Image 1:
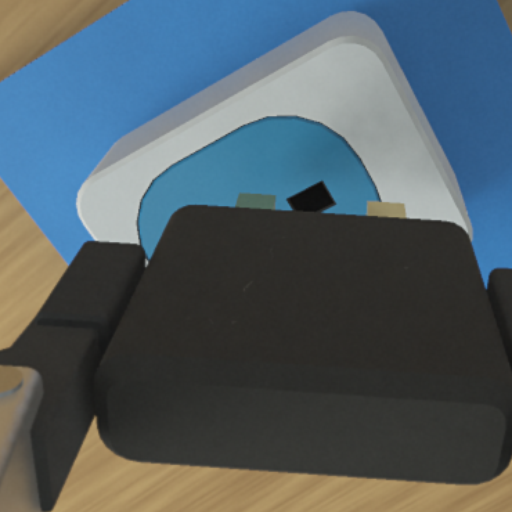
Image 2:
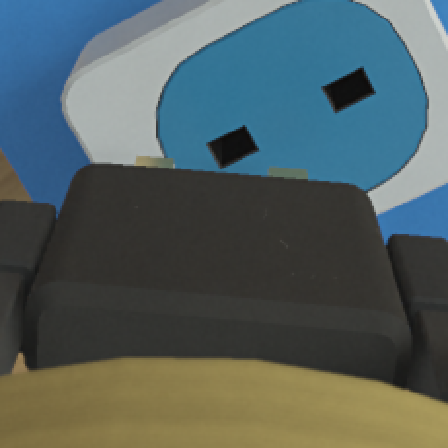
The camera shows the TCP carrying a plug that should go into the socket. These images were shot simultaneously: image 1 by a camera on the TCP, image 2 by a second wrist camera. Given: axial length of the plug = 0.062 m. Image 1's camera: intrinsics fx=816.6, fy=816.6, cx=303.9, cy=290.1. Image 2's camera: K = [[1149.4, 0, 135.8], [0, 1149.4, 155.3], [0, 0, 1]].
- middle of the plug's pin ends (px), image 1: [321, 207]
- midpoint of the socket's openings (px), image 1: [259, 228]
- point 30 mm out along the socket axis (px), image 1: [241, 308]
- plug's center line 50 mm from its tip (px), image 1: [308, 370]
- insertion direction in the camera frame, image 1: [0.05, -0.48, 0.88]
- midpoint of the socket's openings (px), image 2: [290, 119]
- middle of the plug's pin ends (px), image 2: [220, 172]
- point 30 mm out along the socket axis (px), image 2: [299, 183]
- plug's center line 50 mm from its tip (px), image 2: [215, 312]
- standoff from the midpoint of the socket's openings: 7.3 mm
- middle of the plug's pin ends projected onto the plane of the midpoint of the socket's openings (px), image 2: [221, 157]
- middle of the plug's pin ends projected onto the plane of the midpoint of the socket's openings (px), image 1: [322, 191]
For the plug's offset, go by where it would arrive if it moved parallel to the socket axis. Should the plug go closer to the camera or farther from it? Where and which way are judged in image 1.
Farther
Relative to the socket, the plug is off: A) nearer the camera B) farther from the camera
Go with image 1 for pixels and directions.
A
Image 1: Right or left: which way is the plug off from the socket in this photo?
It's off to the right.
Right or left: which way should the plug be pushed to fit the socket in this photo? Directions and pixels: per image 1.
It should be pushed to the left.
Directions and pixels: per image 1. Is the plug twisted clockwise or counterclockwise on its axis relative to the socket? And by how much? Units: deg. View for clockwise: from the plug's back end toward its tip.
clockwise, 33 degrees
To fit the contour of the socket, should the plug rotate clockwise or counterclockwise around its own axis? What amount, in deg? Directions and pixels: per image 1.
counterclockwise, 33 degrees
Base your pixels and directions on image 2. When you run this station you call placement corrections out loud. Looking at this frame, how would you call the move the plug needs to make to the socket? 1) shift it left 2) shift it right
2
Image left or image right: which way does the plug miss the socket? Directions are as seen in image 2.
Image left
